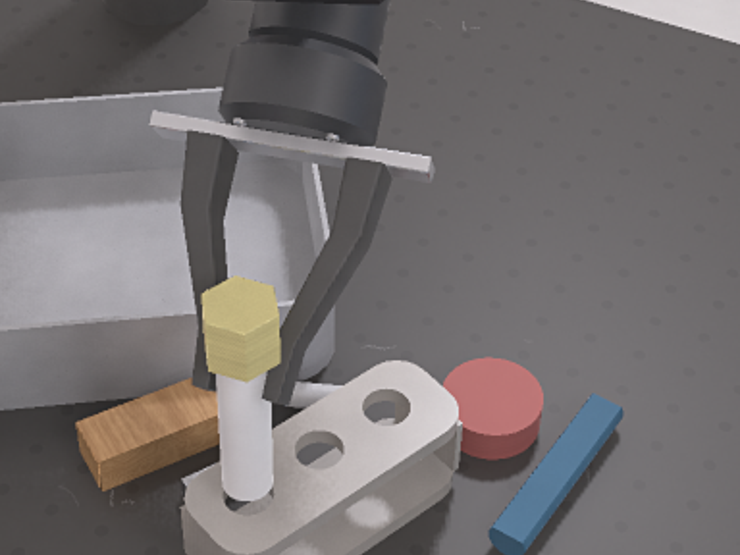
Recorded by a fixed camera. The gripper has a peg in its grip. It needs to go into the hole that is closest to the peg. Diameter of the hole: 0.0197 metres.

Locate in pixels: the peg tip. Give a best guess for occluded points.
[247, 482]
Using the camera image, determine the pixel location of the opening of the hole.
[248, 494]
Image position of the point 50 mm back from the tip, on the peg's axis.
[244, 396]
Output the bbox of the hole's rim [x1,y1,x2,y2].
[222, 474, 274, 515]
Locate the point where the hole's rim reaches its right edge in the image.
[274, 492]
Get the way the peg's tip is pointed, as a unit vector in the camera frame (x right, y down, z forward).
[-0.04, 0.73, 0.68]
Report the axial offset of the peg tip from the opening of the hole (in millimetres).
7.2 mm
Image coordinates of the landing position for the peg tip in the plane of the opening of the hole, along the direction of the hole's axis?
[248, 494]
